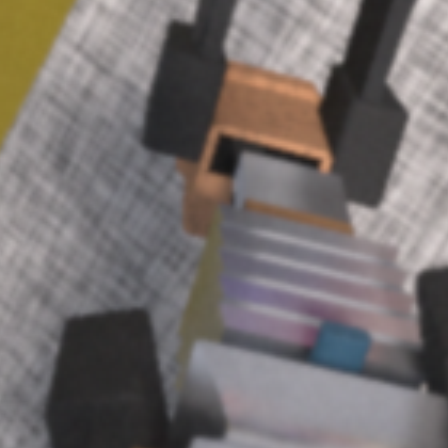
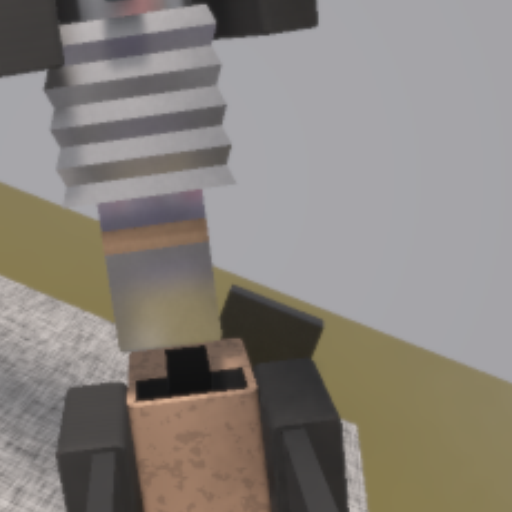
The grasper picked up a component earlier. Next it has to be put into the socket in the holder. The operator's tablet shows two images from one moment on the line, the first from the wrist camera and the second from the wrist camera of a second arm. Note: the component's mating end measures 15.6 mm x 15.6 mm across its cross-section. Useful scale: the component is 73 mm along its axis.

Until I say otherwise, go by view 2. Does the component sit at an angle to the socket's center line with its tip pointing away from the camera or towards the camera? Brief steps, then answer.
If it were straight, the component would be seen about 67° from end-on
It's seen about 71° from end-on
Its back end leans 71 - 67 = 4° away from the camera, so its tip points towards the camera
Answer: Towards

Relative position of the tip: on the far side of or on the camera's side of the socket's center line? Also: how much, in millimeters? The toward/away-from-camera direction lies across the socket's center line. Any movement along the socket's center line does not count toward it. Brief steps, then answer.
View 2: tip at [169, 330], socket at [188, 369]
View 1: tip at [277, 204], socket at [256, 193]
Let g be the gap along the axis, d the offset away from view 2's camera, and s the offset to the right in view 2
s ≈ -2.2 mm
In view 2 it looks 6.4 mm out along the axis: 0.9 g + 0.44 d = 6.4
In view 1 it looks 2.0 mm out along the axis: 0.42 g + 0.84 d - 0.34 s = 2.0
Solving: g = 8.4 mm, d = -2.7 mm
Answer: 2.7 mm to the camera's side

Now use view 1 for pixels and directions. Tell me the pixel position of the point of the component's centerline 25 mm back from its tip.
[287, 296]

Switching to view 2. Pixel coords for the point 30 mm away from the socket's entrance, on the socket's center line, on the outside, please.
[164, 196]

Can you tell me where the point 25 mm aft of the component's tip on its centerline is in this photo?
[147, 178]

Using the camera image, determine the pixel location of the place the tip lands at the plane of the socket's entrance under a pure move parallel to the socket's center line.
[176, 379]

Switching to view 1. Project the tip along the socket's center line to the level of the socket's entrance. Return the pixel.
[273, 182]
